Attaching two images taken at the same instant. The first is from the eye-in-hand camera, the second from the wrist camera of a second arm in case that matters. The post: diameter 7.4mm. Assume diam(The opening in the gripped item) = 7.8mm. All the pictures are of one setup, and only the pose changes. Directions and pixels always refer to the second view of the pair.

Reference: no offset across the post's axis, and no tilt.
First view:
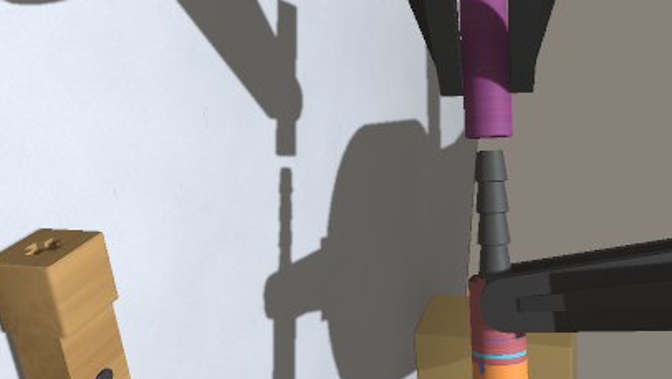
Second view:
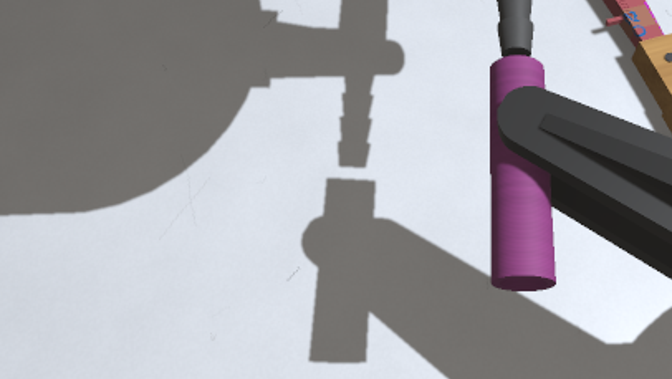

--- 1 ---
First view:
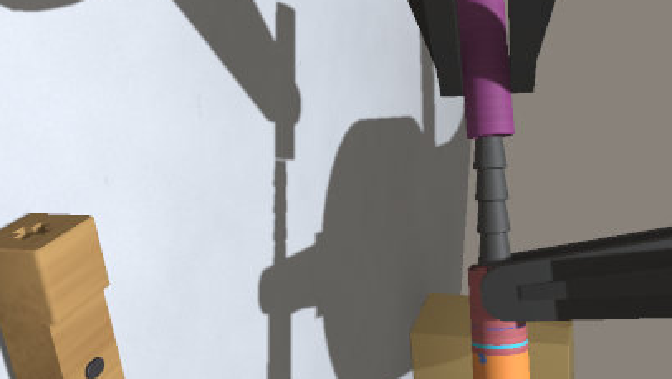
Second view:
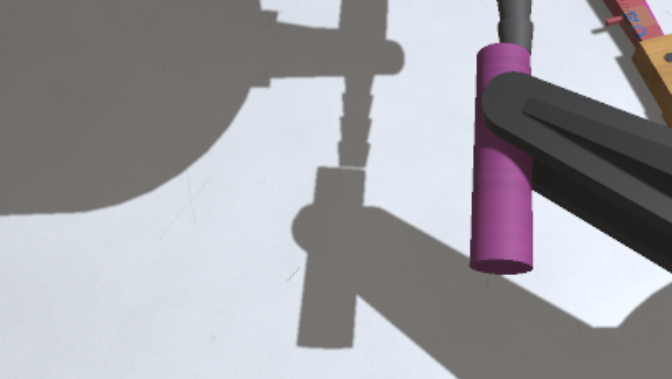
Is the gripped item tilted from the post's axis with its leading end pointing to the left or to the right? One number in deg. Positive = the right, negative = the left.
2
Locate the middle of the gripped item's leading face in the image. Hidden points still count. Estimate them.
(503, 55)
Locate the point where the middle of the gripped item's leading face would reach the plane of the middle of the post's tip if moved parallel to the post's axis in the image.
(503, 53)
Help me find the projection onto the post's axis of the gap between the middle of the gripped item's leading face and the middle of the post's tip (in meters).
0.0003 m

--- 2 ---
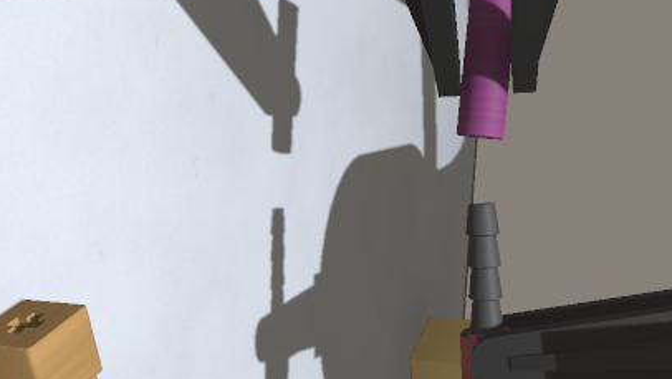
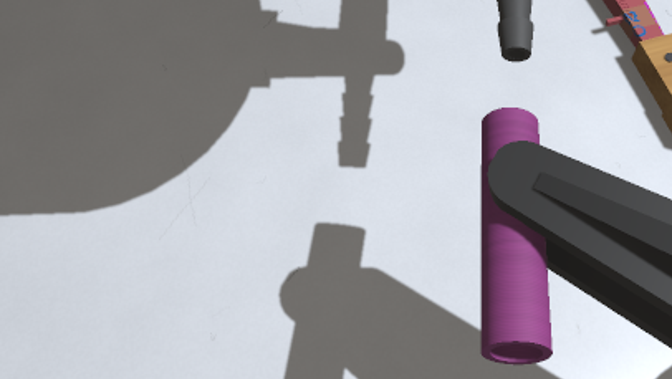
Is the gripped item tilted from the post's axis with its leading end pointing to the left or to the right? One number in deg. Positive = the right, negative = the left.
0
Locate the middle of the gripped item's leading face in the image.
(509, 122)
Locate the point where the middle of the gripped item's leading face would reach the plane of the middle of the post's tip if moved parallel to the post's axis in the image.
(508, 54)
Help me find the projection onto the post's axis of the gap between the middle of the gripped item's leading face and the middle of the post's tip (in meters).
0.0146 m

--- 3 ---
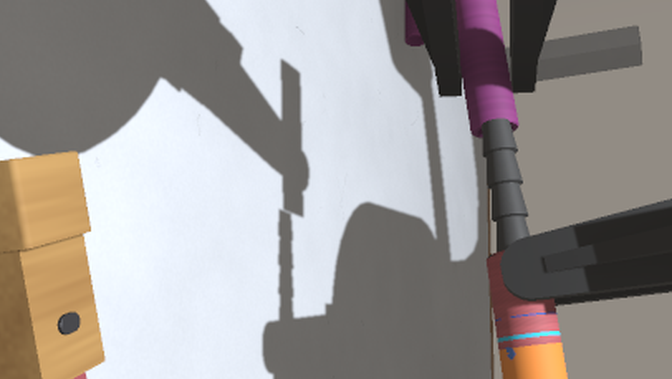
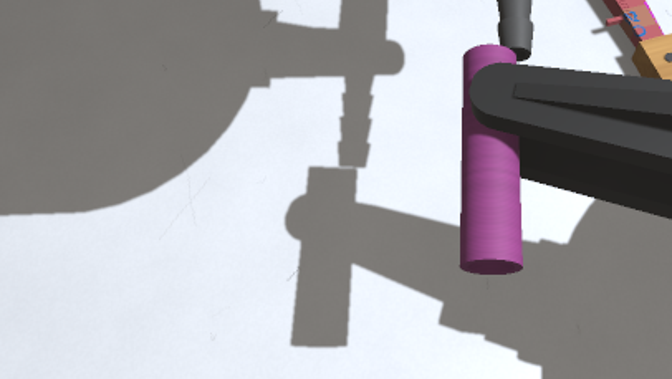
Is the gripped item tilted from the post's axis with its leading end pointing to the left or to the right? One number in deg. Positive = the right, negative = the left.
0
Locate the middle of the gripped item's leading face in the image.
(489, 56)
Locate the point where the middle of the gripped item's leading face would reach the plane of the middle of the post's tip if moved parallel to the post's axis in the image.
(489, 55)
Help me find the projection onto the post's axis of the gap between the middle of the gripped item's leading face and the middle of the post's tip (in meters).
0.0002 m
